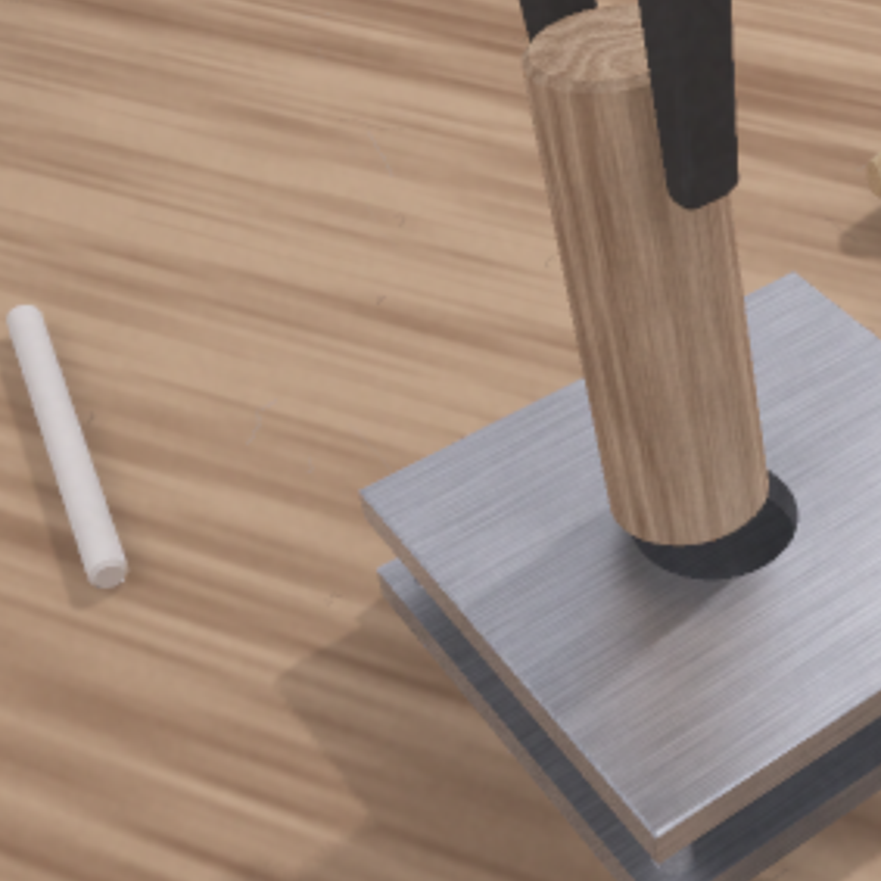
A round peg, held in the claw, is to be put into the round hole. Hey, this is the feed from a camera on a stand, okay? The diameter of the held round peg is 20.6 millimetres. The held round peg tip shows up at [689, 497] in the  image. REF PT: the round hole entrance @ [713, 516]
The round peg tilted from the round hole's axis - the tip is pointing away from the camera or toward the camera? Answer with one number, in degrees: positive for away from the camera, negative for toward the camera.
-7
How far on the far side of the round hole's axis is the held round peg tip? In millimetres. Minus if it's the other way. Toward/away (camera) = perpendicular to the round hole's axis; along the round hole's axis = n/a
-0.8
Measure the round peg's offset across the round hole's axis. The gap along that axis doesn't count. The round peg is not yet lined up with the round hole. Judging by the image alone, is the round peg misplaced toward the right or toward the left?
Toward the left
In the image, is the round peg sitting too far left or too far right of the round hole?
Left
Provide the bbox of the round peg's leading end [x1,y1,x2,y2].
[618, 452, 761, 545]
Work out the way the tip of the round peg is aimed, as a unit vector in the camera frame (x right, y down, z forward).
[0.10, 0.81, 0.58]
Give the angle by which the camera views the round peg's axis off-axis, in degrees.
51°
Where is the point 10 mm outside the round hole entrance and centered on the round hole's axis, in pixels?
[711, 462]
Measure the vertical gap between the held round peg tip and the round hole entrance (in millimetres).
4.6 mm
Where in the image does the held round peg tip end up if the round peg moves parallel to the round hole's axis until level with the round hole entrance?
[691, 521]
